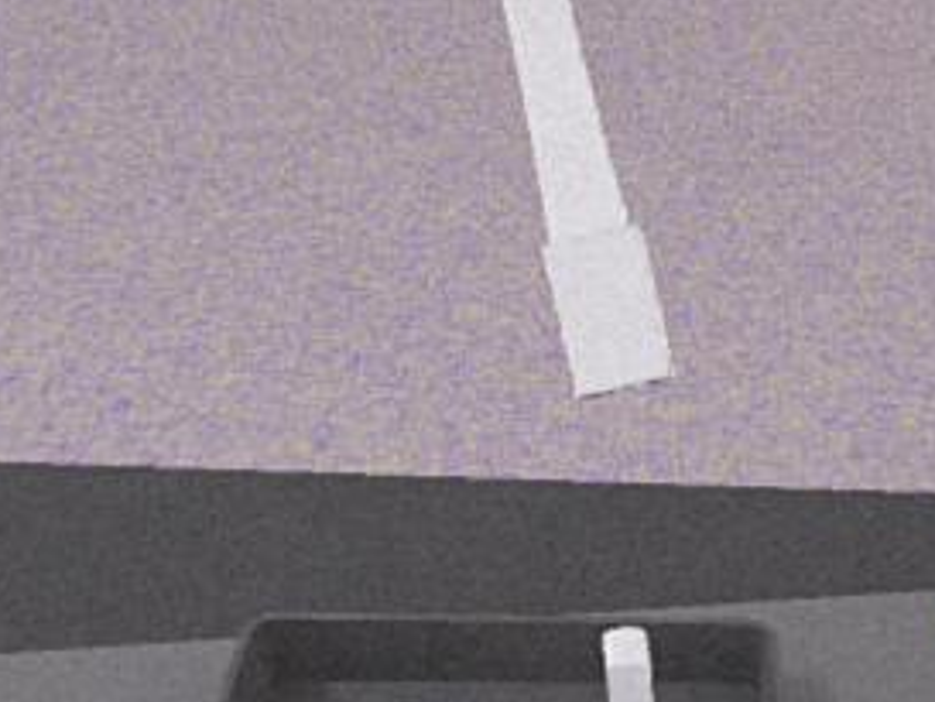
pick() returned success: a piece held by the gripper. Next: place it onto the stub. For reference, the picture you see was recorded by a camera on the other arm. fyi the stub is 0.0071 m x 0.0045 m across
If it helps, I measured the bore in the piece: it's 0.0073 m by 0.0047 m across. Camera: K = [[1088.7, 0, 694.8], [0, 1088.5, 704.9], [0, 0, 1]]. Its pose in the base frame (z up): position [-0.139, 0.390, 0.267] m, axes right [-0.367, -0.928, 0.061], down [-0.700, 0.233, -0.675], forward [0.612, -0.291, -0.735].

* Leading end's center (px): (629, 388)
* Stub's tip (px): (625, 639)
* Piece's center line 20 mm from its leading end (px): (577, 168)
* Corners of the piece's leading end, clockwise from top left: (578, 398), (672, 376), (675, 378), (591, 399)
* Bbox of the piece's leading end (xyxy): [578, 376, 675, 399]
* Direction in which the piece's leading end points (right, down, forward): [0.22, 0.94, 0.26]
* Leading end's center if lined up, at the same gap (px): (608, 396)
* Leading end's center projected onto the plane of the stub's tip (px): (643, 627)
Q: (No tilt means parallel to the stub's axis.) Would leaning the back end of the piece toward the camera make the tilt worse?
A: No
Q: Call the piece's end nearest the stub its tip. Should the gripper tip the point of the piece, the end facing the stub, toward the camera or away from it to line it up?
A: Away from it
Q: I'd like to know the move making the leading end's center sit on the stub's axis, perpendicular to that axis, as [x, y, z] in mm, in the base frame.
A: [-1.6, 2.7, 0.5]
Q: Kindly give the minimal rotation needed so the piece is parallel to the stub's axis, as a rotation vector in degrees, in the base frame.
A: [4, -20, -2]
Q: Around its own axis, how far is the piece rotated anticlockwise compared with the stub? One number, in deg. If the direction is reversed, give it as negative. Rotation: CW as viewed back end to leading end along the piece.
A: -5
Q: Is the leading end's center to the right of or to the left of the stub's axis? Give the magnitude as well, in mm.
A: 2.0 mm right
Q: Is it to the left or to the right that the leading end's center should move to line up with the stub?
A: Left
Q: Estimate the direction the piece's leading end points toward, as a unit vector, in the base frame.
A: [-0.58, -0.07, -0.81]
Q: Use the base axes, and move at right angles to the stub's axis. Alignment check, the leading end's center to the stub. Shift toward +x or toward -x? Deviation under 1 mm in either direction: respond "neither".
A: -x
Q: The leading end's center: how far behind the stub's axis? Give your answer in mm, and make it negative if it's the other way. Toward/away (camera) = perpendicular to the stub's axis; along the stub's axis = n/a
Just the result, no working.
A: 2.4
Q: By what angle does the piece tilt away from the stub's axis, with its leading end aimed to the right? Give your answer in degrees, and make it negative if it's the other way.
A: 10
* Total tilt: 20°
